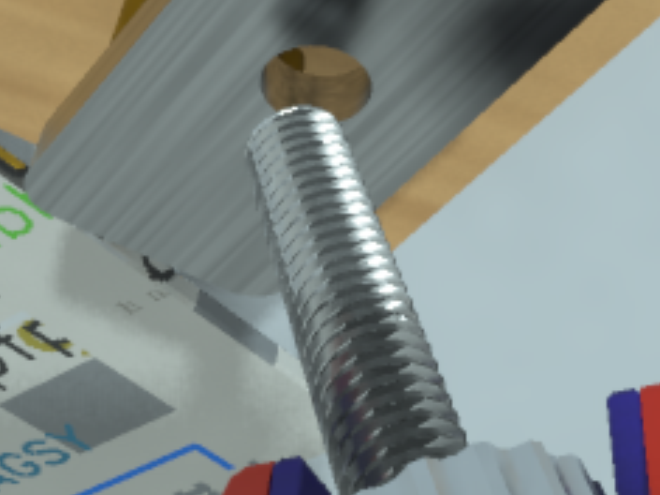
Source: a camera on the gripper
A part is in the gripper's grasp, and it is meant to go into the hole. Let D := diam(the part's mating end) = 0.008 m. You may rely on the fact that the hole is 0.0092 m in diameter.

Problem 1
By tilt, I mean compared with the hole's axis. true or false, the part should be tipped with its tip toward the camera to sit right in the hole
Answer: true
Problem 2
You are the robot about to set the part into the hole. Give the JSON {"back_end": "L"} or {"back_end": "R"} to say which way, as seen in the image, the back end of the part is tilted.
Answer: {"back_end": "R"}
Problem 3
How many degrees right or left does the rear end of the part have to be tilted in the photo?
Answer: 18° left.
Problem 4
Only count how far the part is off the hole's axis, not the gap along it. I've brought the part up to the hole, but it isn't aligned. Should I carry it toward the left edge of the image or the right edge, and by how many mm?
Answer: The right edge, 1.1 mm
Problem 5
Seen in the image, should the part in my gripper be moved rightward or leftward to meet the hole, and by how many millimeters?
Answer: Rightward, 1.1 mm
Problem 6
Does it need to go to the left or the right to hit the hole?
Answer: right
